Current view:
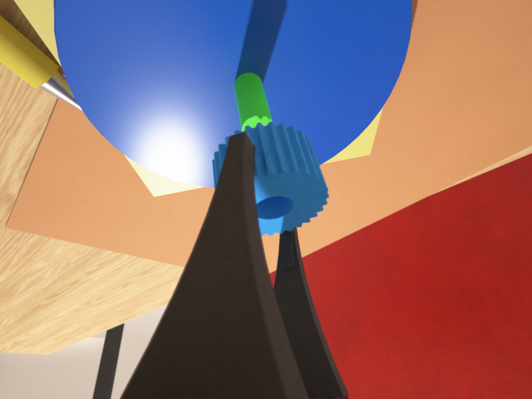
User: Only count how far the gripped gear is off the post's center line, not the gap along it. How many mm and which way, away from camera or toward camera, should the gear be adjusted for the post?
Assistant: 1 mm away from the camera.
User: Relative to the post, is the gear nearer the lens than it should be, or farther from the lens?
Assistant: Nearer
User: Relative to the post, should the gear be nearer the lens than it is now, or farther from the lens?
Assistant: Farther
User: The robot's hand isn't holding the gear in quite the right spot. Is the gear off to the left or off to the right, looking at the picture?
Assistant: It's off to the left.
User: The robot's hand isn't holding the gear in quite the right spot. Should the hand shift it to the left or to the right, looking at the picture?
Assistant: It should shift it to the right.
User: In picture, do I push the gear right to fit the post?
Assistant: Yes
